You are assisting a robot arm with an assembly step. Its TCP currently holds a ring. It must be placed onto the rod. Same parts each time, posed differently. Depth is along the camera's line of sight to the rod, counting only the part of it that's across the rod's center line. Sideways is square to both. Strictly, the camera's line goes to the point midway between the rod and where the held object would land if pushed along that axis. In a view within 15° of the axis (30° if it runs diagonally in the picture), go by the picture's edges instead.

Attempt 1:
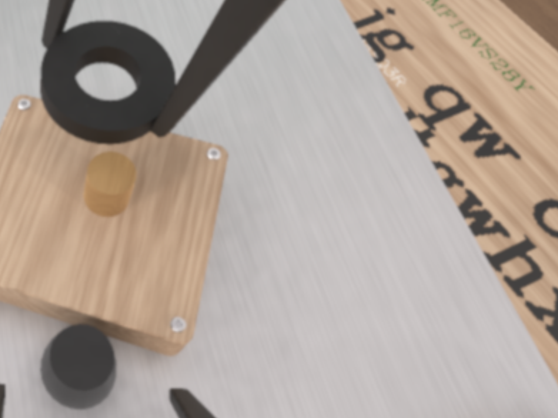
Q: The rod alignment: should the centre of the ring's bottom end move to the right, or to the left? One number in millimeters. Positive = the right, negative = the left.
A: 7.6
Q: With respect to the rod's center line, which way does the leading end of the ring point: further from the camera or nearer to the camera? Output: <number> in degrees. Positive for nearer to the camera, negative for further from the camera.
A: -1
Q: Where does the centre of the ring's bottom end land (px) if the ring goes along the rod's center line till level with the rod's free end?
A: [102, 100]

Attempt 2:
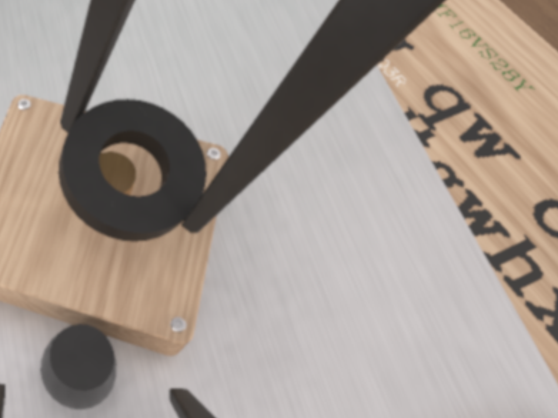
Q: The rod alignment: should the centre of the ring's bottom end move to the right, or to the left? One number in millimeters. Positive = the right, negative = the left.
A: -5.1
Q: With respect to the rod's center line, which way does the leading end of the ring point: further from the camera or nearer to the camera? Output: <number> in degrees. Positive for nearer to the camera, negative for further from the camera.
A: -3
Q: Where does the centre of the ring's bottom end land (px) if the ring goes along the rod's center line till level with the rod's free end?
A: [125, 182]

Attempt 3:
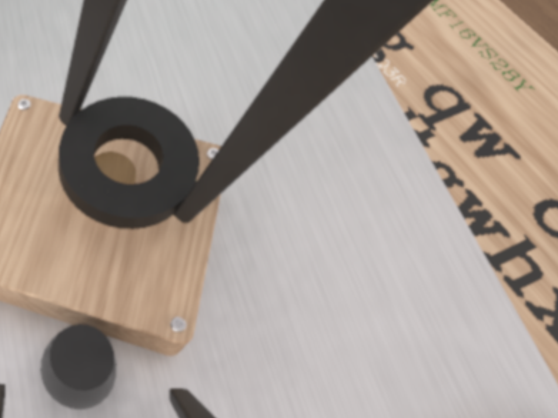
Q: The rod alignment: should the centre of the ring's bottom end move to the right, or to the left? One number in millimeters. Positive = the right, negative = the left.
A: -3.8
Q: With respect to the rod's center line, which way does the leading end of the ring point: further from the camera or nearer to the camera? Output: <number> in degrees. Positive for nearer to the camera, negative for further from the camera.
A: 0
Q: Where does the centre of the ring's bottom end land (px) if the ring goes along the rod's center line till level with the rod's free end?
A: [124, 167]

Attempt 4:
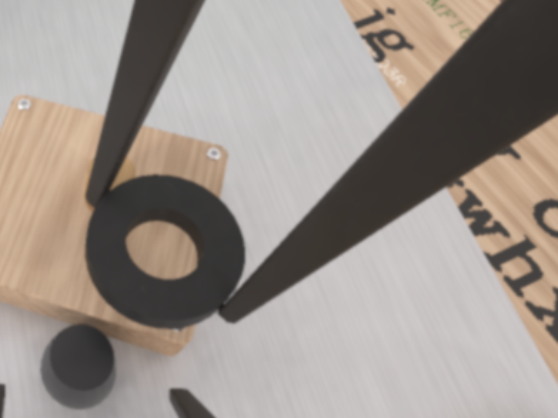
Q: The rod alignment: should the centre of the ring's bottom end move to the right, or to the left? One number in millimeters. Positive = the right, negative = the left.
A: -22.2
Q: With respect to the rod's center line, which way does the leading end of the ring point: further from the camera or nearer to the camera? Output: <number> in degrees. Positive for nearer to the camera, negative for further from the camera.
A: 1
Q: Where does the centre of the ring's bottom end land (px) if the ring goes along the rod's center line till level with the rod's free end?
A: [157, 260]

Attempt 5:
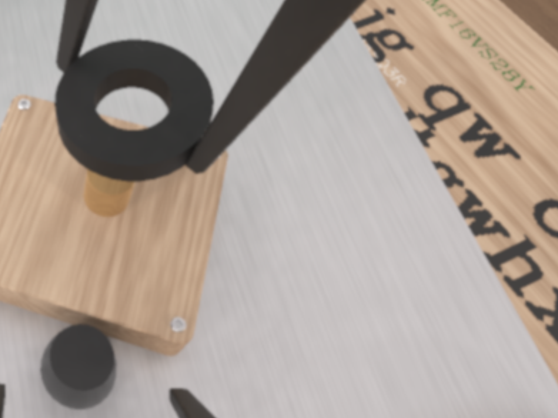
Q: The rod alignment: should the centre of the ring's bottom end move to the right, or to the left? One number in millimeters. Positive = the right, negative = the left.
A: -2.1
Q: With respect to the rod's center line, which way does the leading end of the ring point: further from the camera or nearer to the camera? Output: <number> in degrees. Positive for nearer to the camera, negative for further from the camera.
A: 0
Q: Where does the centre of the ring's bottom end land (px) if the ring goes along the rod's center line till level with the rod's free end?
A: [121, 158]

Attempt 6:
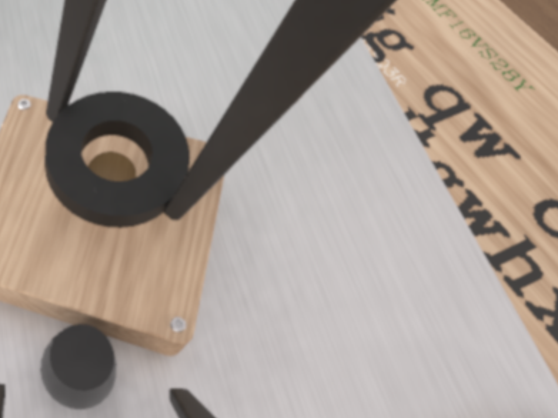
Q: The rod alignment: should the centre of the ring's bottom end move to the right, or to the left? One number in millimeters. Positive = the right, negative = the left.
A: 0.0
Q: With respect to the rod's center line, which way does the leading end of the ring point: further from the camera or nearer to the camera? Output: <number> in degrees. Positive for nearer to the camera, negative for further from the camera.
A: 0
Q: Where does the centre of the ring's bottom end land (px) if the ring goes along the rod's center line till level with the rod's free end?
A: [111, 172]

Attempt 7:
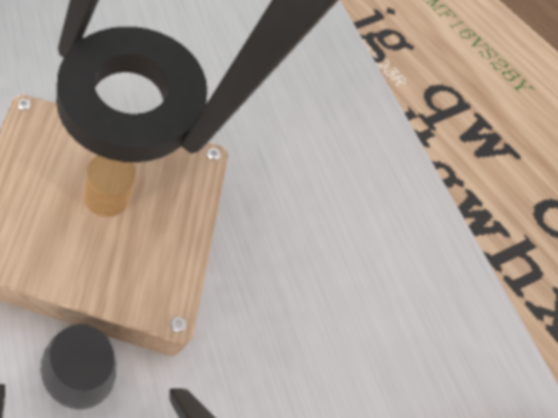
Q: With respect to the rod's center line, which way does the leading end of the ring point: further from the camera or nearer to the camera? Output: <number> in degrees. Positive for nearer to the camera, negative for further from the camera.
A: 0
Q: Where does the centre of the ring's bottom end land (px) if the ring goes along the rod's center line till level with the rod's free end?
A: [119, 136]
